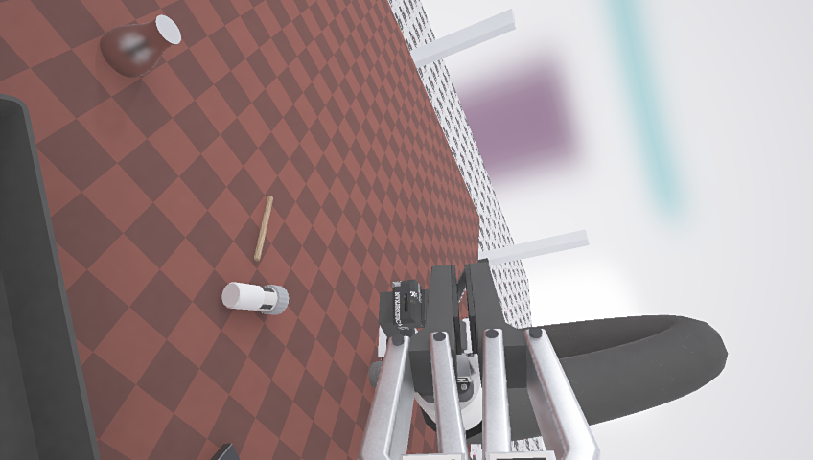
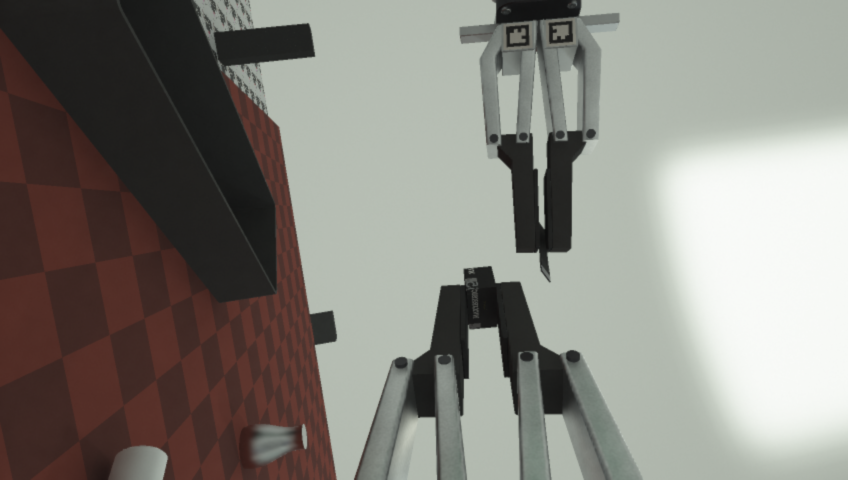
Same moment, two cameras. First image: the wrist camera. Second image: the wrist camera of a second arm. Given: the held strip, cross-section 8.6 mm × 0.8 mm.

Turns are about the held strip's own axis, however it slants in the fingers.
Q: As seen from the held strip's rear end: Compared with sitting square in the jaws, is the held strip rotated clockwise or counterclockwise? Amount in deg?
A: clockwise, 31°
